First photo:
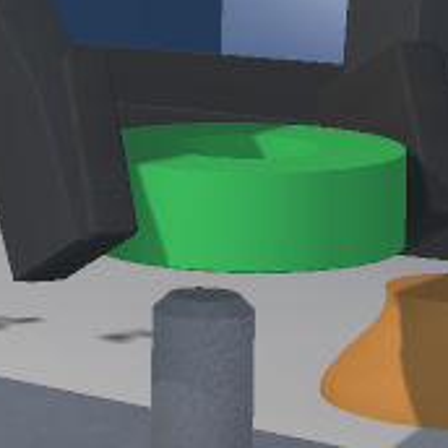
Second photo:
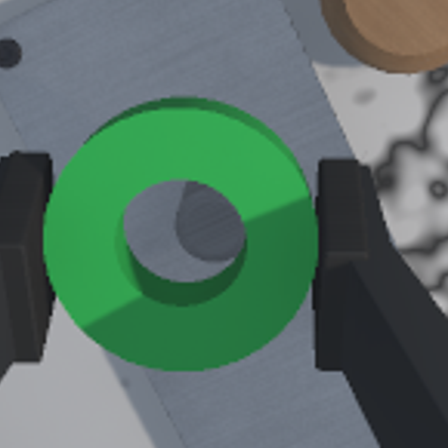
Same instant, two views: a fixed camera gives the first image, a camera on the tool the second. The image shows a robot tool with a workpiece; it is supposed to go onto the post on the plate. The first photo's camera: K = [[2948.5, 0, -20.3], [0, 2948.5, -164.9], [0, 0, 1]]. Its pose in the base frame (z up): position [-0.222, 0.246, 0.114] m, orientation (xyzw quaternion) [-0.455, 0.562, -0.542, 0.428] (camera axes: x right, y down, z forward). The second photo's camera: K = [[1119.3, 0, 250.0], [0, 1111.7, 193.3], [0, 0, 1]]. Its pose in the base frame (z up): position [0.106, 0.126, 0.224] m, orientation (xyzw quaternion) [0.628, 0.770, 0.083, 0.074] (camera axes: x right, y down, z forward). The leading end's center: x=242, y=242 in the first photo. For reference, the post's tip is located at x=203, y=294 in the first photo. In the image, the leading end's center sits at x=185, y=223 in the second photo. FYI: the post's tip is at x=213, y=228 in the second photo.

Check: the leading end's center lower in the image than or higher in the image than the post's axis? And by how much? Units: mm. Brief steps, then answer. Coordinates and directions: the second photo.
Leading end at x=185, y=223, post at x=213, y=228
Gap along the axis ≈ 7.3 mm
Pushed straight on, it lands at x=188, y=213
Its miss has a component of 15.0 px up in the image
Scale that way ≈ 5.5 px/mm
Offset = 15.0 / 5.5 = 2.7 mm
=> higher, 2.7 mm

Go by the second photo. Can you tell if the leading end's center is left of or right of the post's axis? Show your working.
Leading end at x=185, y=223, post at x=213, y=228
Gap along the axis ≈ 7.3 mm
Pushed straight on, it lands at x=188, y=213
Its miss has a component of 24.9 px left
Scale that way ≈ 5.71 px/mm
Offset = 24.9 / 5.71 = 4.4 mm
=> left
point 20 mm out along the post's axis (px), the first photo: x=206, y=147
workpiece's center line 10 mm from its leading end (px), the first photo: x=243, y=168
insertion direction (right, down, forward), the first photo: [-0.01, 1.00, 0.05]
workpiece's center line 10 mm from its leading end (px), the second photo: x=182, y=238
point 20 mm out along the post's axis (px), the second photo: x=208, y=259
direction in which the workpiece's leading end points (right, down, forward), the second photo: [0.00, -0.22, 0.98]
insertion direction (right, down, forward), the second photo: [0.01, -0.22, 0.98]
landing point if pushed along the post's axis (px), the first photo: x=242, y=295

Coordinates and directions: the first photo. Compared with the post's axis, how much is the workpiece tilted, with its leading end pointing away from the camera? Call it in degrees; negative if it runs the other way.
0
